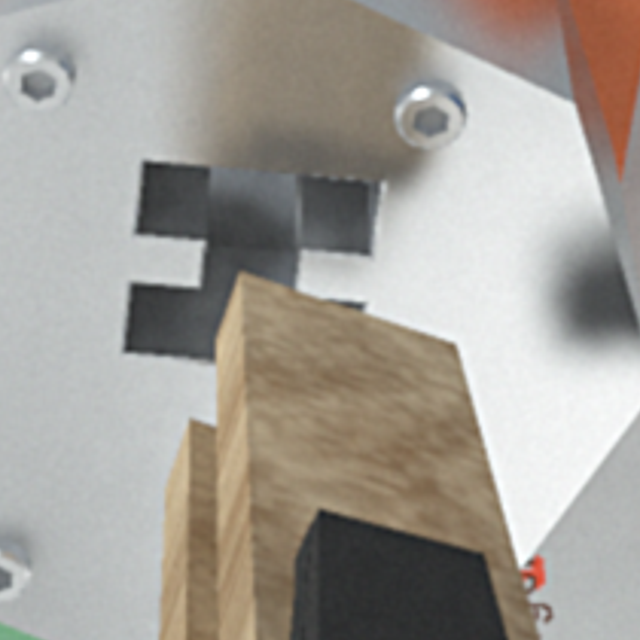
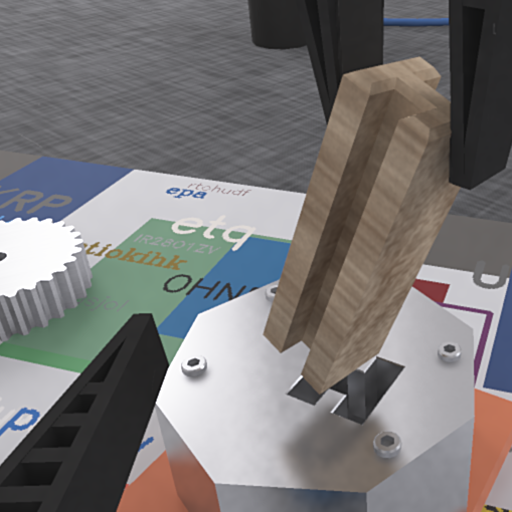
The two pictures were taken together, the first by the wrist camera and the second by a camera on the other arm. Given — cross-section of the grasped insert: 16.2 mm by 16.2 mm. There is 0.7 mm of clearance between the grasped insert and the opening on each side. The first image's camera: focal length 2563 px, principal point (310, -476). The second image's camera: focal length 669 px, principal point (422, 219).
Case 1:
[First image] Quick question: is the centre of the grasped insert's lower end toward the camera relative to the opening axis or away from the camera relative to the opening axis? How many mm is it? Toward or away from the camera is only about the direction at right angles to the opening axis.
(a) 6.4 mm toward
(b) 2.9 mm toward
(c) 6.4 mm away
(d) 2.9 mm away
d
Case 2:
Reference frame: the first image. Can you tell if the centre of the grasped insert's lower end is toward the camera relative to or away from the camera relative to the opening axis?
Away
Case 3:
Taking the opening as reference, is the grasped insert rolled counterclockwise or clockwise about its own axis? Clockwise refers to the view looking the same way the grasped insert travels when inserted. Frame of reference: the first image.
Clockwise
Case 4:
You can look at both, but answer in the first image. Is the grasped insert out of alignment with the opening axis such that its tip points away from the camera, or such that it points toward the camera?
Away
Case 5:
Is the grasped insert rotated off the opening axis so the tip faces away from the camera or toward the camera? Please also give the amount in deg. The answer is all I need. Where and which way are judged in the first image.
Away, 20°
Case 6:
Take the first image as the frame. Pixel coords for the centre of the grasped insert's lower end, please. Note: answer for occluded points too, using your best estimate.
(310, 409)
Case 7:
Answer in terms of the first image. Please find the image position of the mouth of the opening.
(250, 271)
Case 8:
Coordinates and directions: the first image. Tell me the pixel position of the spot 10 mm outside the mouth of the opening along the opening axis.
(248, 362)
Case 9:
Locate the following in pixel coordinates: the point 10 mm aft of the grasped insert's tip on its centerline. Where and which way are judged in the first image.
(316, 465)
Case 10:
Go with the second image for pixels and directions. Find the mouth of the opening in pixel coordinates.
(346, 379)
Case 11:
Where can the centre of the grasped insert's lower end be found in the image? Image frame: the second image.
(320, 347)
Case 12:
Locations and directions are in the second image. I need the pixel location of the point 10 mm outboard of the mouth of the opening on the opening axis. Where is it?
(344, 342)
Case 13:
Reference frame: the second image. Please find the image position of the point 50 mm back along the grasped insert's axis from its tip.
(402, 143)
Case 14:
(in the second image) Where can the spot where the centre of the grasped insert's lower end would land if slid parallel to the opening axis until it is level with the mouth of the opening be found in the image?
(324, 390)
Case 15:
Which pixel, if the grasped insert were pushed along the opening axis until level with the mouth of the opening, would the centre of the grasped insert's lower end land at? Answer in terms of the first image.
(310, 303)
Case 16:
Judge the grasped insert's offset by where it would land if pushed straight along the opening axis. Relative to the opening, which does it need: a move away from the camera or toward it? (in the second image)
away
